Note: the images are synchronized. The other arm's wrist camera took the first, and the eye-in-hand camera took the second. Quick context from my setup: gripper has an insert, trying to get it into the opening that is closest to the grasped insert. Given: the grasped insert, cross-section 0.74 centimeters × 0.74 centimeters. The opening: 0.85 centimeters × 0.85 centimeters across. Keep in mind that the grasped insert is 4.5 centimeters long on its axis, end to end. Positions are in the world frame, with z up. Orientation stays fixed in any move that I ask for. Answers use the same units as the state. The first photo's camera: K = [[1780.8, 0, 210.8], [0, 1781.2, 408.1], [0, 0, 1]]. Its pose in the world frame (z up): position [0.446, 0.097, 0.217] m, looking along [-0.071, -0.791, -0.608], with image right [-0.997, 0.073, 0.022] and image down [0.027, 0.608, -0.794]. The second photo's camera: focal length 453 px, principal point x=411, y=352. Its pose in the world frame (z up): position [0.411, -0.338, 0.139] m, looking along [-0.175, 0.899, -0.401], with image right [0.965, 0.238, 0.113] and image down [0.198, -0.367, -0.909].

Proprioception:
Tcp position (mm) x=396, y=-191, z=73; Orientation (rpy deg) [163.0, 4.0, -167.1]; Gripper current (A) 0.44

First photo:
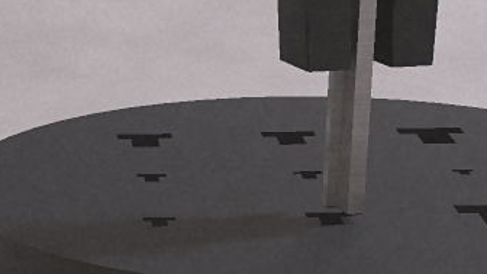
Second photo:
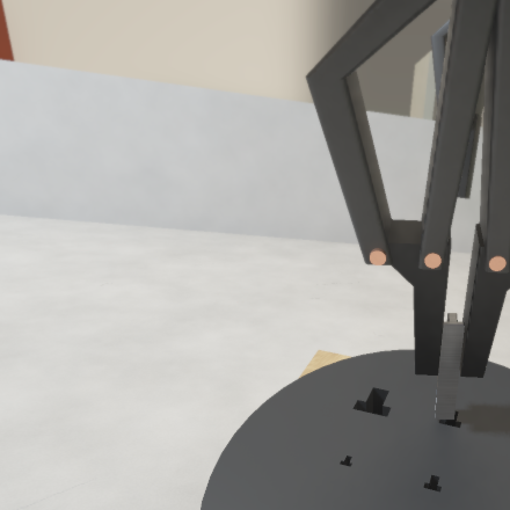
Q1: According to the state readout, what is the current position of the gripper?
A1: x=396, y=-191, z=73
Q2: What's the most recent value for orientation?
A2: [163.0, 4.0, -167.1]
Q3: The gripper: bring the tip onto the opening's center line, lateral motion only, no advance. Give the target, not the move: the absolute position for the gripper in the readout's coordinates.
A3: x=399, y=-191, z=73
